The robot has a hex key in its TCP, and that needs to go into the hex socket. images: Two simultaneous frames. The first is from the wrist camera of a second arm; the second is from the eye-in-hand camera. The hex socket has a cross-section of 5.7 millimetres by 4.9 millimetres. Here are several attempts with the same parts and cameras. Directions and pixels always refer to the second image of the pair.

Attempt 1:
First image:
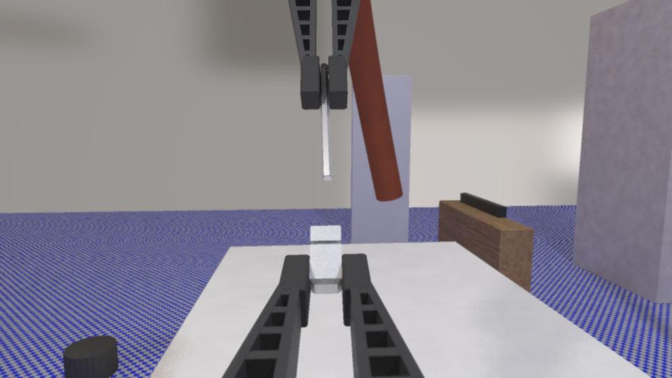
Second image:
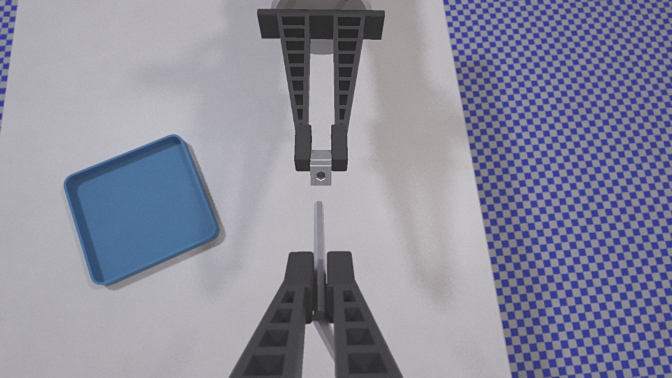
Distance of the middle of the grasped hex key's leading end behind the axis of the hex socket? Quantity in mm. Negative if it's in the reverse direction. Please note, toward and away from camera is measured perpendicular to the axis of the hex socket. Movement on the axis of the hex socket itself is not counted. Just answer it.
1.5
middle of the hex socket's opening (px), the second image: (320, 175)
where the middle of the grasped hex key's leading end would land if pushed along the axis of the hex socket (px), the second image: (319, 178)

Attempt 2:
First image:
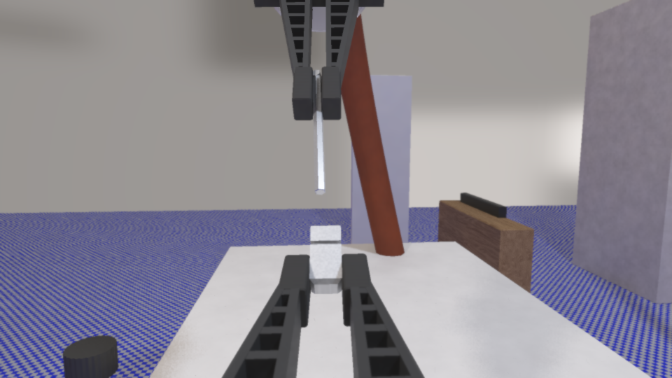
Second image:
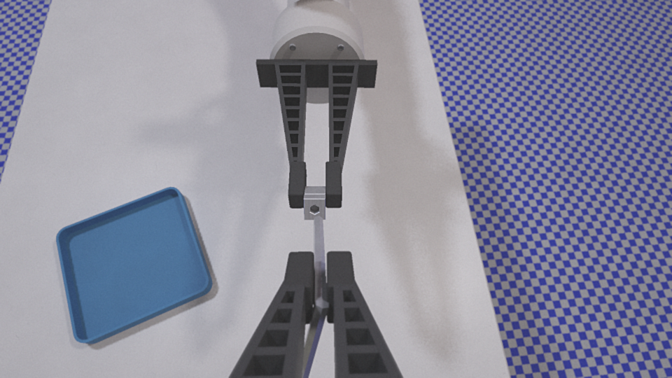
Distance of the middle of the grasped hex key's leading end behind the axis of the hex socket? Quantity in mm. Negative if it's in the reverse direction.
-2.0
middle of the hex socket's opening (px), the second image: (314, 209)
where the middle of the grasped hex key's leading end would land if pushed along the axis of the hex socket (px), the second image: (319, 206)

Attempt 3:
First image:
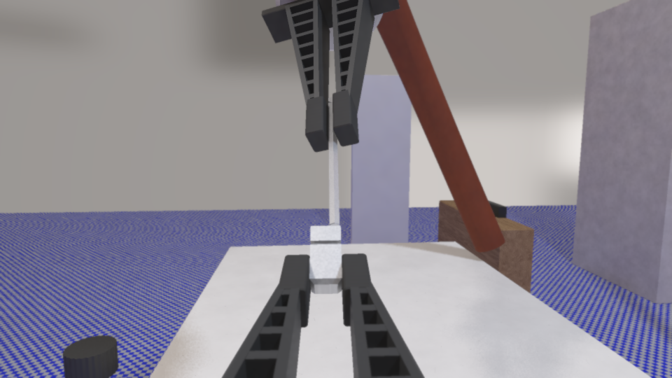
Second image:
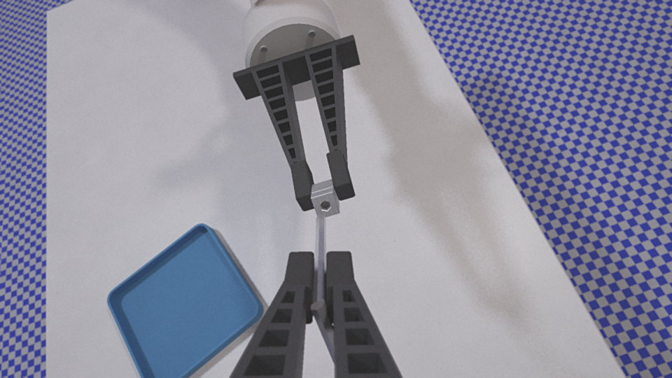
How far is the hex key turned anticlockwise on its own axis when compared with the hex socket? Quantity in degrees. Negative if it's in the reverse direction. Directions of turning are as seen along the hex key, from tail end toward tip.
2
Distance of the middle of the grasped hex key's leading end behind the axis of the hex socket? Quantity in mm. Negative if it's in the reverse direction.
4.7
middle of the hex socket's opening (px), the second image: (325, 205)
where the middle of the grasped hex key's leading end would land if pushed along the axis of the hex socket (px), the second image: (321, 214)

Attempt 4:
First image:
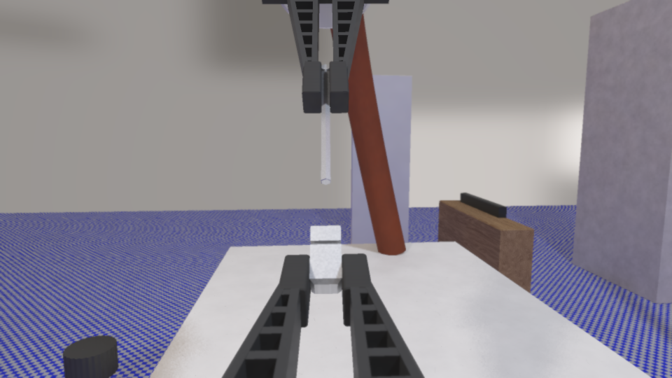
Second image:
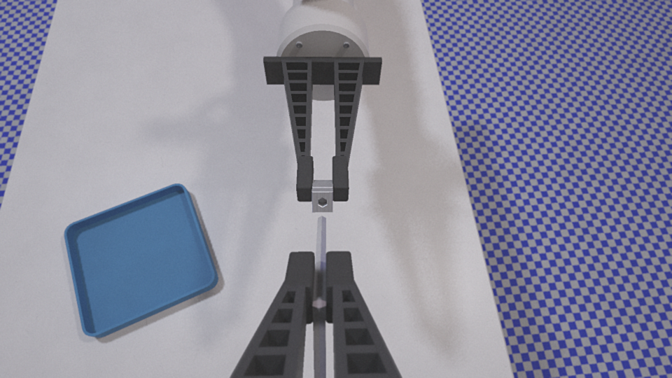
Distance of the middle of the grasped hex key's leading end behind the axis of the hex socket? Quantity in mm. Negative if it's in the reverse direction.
0.0
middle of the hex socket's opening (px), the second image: (322, 202)
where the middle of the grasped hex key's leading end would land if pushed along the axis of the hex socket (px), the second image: (322, 202)
